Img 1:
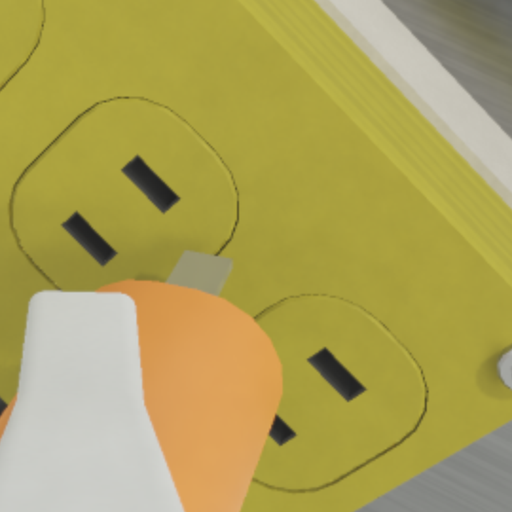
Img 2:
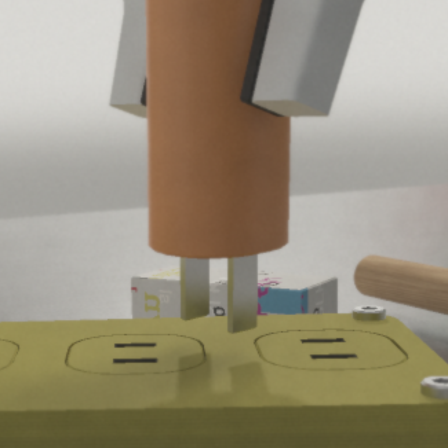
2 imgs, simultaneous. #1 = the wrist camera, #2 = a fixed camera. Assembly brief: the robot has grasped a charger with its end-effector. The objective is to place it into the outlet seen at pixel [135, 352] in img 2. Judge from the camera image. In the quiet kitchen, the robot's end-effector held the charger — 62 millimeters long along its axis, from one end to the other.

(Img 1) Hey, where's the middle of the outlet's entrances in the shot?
(119, 212)

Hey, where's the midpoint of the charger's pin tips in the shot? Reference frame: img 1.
(206, 299)

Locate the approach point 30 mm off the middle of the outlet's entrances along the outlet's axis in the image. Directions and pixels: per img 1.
(38, 317)

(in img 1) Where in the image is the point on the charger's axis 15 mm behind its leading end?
(173, 362)

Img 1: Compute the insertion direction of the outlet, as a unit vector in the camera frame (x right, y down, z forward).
[0.34, -0.42, 0.84]

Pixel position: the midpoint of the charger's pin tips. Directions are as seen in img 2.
(218, 324)

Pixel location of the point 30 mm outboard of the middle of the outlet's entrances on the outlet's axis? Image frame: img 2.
(130, 195)

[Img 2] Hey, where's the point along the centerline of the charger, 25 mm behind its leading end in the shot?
(218, 194)

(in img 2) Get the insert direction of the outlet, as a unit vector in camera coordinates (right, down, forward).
[0.05, 0.98, 0.17]

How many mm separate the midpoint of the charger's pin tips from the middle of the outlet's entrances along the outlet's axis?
5 mm

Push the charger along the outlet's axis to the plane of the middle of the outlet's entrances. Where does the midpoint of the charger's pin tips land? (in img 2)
(218, 347)

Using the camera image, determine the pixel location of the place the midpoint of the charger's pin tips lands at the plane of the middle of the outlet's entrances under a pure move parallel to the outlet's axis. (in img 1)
(214, 284)

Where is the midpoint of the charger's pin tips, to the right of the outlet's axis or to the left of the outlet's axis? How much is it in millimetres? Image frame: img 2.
16 mm right

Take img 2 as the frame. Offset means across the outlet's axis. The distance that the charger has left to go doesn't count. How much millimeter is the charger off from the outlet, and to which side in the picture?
16 mm to the right

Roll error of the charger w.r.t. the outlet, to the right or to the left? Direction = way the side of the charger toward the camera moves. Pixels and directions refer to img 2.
Right

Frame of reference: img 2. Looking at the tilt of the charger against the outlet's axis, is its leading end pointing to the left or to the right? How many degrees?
1° left

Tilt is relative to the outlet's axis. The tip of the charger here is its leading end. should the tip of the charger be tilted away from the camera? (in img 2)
no

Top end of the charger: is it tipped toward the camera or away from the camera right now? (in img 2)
toward

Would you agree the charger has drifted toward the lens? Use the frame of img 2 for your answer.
No

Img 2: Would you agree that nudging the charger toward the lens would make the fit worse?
No

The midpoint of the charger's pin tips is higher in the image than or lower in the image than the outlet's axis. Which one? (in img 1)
Lower

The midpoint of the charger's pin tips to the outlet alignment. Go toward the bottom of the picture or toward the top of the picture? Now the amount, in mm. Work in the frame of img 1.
9 mm up
